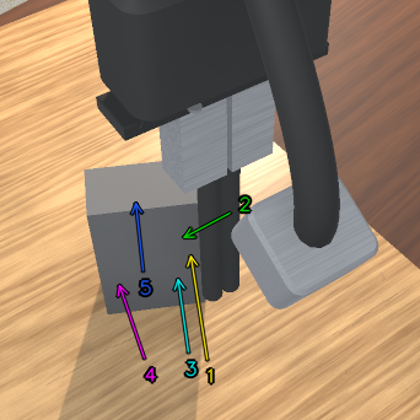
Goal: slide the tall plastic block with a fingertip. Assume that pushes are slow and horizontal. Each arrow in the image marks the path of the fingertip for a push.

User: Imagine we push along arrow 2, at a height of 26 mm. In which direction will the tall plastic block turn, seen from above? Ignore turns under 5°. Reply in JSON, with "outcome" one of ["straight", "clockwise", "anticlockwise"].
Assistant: {"outcome": "straight"}
